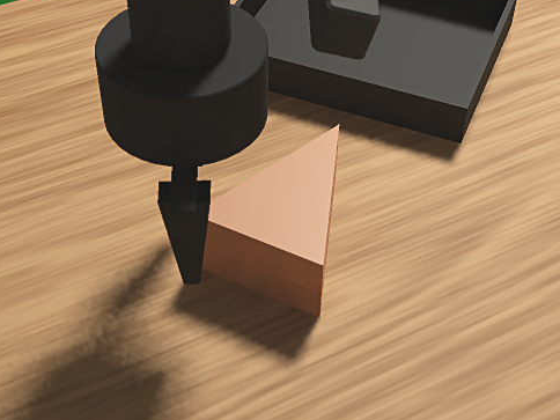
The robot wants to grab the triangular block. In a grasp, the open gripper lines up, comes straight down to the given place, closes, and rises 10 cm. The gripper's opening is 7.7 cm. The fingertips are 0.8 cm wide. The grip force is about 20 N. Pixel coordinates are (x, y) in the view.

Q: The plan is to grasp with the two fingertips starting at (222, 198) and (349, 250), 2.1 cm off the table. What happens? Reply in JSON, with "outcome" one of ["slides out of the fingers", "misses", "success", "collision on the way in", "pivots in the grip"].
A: {"outcome": "success"}
